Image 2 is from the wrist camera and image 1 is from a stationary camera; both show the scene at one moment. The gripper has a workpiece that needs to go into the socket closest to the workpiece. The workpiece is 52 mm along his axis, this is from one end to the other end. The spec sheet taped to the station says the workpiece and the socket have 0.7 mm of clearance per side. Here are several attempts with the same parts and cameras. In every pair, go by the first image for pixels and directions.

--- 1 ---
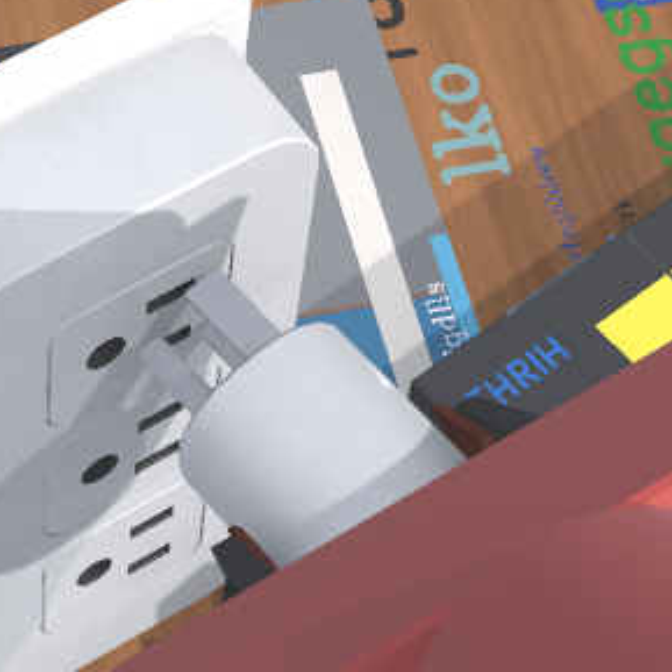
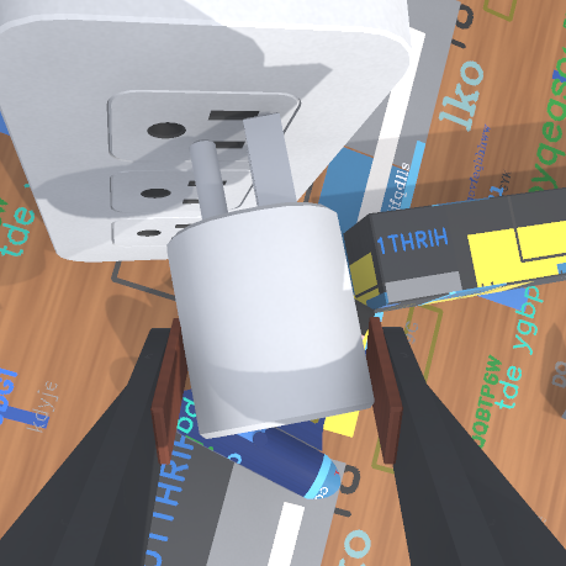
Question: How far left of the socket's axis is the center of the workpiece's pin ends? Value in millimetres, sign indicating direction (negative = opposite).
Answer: -5.9

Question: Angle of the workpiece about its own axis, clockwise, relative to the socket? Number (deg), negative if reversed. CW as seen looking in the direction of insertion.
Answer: -14
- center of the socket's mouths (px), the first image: (139, 335)
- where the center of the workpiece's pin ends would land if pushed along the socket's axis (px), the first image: (173, 313)

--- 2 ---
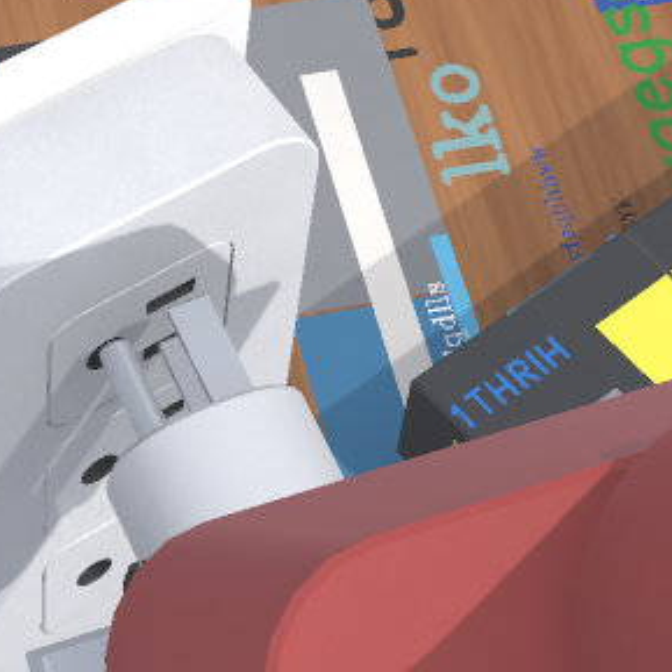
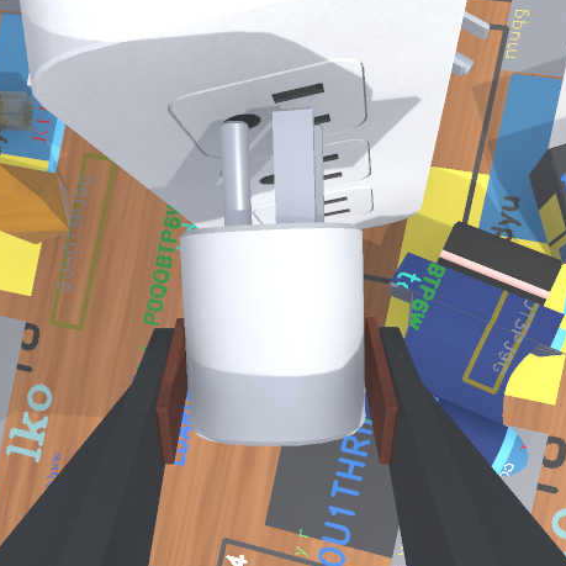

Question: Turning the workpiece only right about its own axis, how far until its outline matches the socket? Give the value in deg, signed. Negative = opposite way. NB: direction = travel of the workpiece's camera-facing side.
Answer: 2

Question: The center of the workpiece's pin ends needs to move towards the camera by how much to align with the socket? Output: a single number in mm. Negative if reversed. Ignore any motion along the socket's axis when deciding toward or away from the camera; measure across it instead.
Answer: -5.4
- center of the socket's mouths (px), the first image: (139, 335)
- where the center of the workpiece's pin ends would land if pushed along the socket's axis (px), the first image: (138, 316)

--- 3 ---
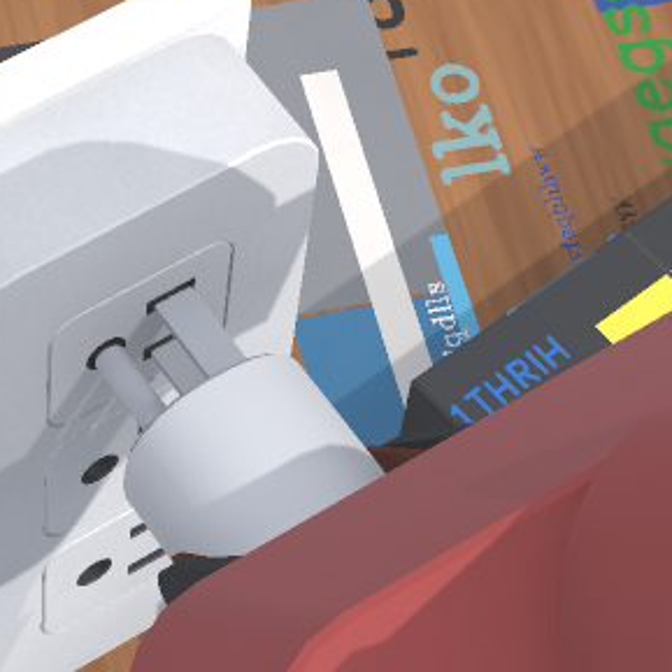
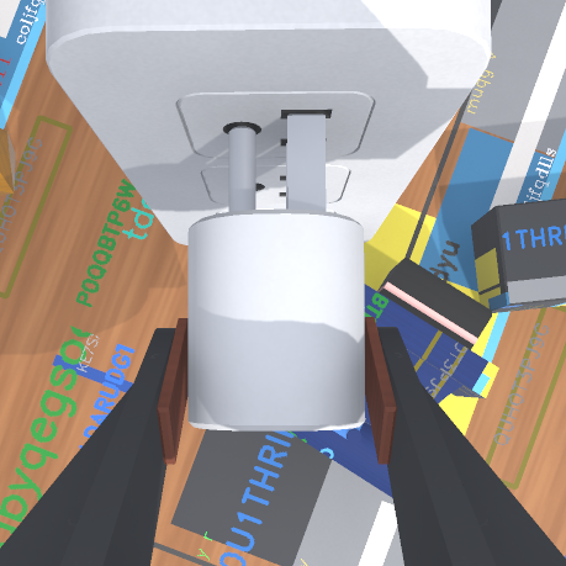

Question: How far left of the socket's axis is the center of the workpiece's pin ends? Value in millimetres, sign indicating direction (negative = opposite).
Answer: 0.0

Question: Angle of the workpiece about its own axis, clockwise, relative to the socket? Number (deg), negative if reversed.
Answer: 0

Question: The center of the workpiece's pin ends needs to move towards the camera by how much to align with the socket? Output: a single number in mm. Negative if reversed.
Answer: 0.0
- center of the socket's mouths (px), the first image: (139, 335)
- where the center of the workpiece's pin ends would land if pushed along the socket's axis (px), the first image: (139, 335)

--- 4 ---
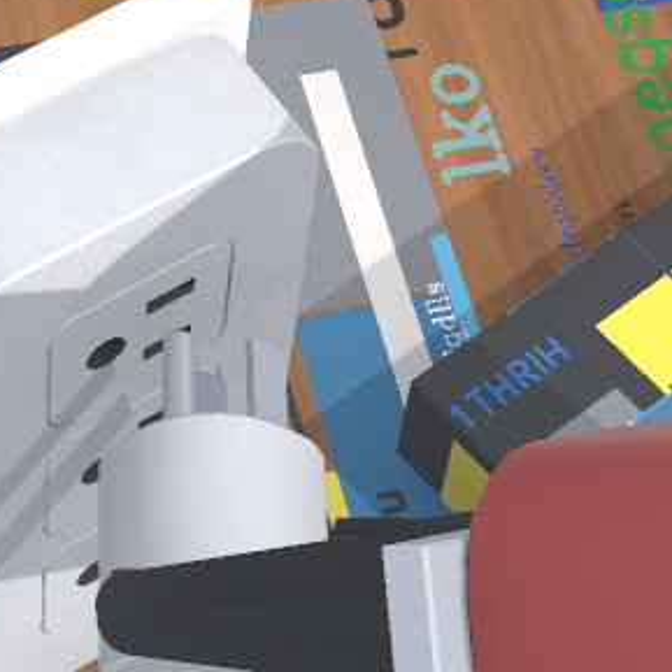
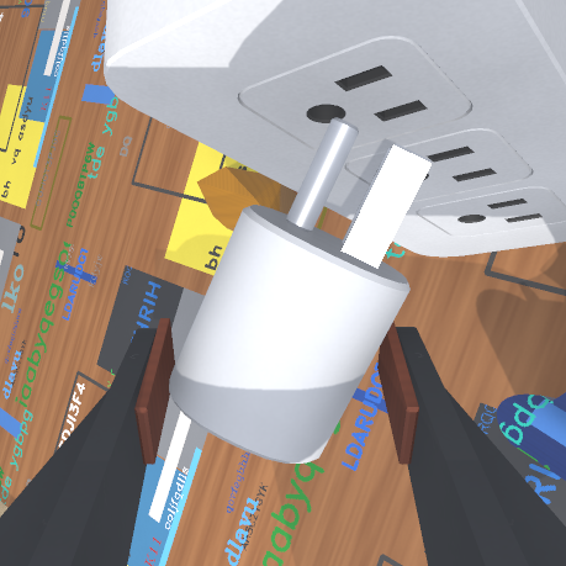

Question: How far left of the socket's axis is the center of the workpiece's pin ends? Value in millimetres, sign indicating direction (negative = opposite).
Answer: -6.9

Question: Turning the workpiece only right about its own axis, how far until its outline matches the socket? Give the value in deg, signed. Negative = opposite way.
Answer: -37

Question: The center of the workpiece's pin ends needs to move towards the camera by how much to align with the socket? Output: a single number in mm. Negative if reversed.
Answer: -0.3
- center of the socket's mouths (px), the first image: (139, 335)
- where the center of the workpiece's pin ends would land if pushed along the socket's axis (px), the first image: (176, 306)

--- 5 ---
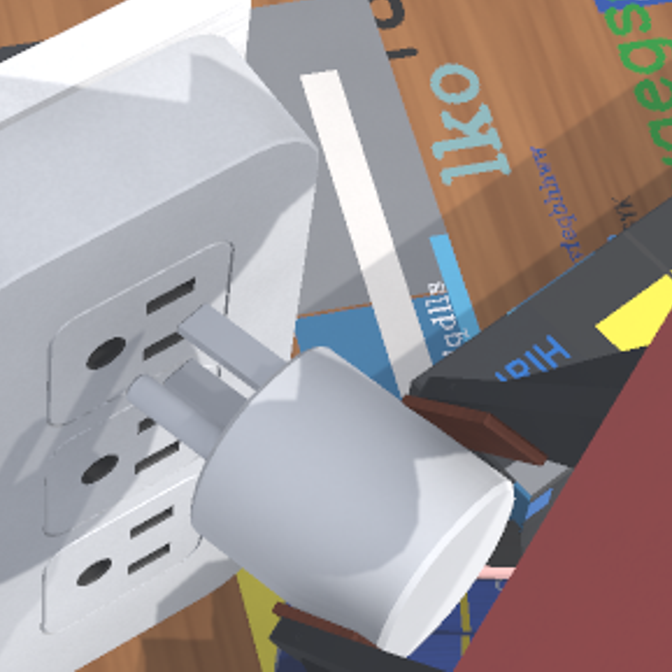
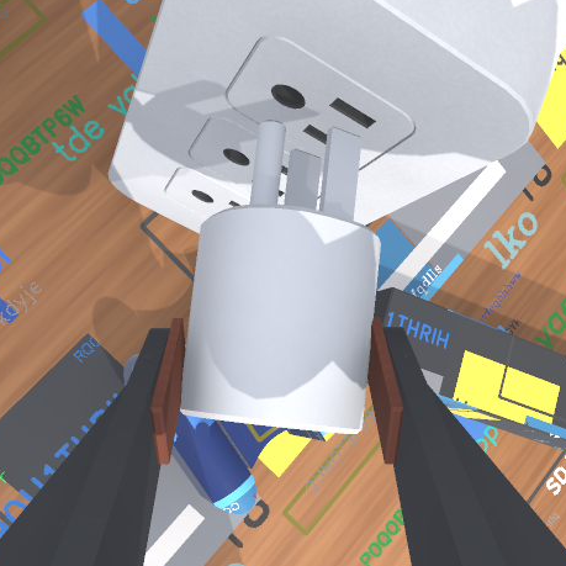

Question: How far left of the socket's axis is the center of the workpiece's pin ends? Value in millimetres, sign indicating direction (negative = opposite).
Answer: 0.0

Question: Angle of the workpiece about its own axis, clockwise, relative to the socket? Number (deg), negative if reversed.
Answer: 10

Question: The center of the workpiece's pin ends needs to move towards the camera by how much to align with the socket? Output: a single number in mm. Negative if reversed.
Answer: -5.5
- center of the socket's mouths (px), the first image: (139, 335)
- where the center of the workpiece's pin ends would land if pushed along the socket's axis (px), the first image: (129, 322)
